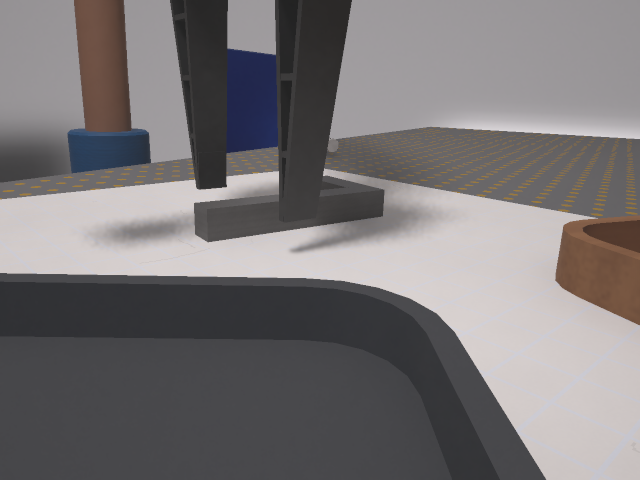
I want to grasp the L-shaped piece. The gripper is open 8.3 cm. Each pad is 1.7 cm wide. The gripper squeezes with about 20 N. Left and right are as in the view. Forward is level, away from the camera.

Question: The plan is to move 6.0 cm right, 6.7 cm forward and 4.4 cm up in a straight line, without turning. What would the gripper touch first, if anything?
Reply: Nothing
